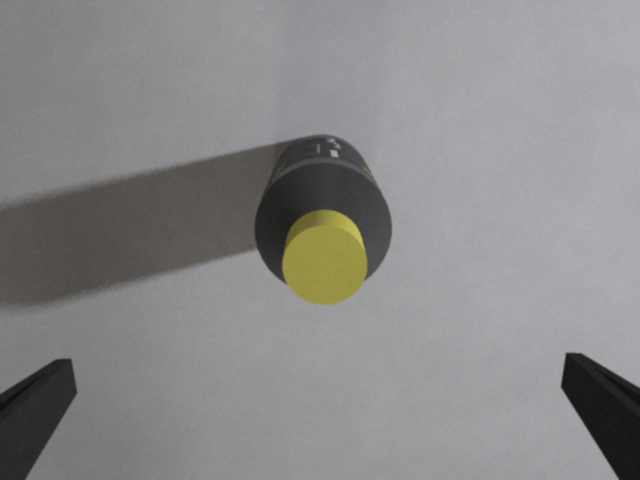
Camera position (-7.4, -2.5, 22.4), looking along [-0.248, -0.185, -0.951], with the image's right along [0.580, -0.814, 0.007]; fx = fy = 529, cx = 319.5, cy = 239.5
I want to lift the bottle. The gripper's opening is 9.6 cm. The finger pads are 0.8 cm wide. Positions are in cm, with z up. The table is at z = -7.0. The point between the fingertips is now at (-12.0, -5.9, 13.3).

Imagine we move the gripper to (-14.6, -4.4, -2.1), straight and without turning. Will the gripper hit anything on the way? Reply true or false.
true
